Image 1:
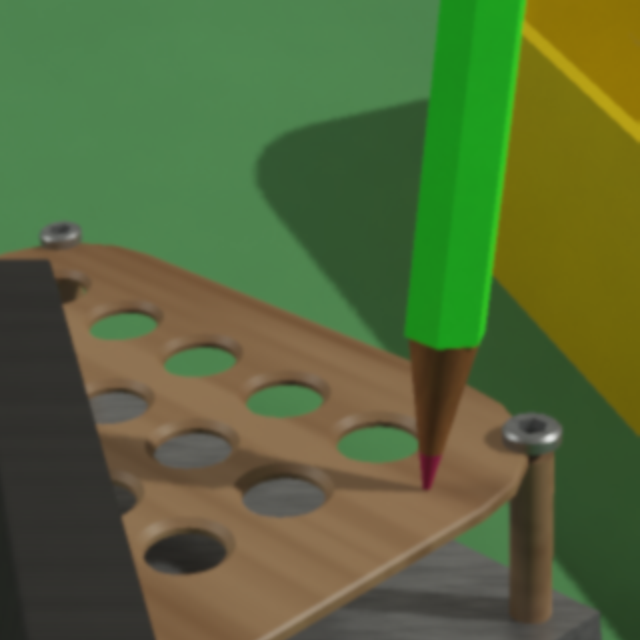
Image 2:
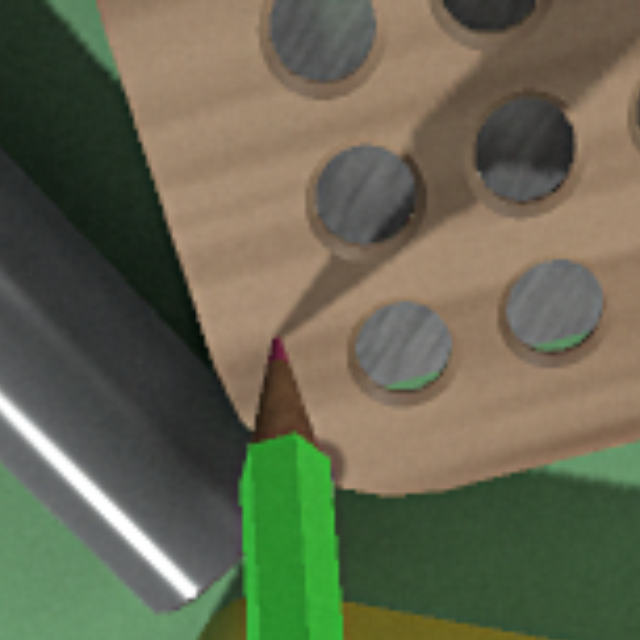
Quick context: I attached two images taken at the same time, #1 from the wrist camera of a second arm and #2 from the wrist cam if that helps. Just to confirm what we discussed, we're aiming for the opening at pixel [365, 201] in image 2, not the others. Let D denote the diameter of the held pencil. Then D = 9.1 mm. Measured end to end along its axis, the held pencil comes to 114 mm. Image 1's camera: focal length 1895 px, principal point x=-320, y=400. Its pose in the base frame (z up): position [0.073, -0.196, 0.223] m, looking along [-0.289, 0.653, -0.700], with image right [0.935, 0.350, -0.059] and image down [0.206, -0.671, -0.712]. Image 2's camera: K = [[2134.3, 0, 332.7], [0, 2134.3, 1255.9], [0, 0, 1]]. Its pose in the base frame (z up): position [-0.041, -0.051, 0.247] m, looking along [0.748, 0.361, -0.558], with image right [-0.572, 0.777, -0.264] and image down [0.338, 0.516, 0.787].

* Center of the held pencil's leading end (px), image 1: x=426, y=488
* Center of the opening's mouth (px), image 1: x=282, y=489
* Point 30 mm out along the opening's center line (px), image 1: x=268, y=273
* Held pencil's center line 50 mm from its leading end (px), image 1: x=473, y=80
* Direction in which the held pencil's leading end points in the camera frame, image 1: [0.07, 0.90, 0.43]
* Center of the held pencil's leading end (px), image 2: x=276, y=339
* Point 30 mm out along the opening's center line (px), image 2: x=376, y=354
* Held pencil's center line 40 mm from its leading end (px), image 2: x=293, y=614
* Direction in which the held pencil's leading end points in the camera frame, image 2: [-0.05, -0.86, 0.51]
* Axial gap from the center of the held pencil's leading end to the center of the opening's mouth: 0.2 mm
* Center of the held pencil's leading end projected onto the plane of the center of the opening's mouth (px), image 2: x=276, y=338
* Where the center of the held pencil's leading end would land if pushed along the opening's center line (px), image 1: x=426, y=490
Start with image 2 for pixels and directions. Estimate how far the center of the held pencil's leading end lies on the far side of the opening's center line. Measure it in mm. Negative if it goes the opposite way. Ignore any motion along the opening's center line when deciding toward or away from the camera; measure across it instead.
13.4
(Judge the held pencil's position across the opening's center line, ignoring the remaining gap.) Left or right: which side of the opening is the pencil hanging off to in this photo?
left
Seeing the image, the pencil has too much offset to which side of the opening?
The left
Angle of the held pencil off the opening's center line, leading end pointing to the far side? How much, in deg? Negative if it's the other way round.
-9
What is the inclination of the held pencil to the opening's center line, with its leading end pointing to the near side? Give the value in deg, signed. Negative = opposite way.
9
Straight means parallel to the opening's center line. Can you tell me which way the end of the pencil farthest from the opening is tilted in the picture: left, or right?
Right
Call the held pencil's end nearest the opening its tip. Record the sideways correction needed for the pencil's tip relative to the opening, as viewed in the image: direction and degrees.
Right, 2°
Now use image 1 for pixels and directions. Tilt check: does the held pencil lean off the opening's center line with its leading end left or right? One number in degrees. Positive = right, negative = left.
-7
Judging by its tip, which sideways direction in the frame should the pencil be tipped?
Right
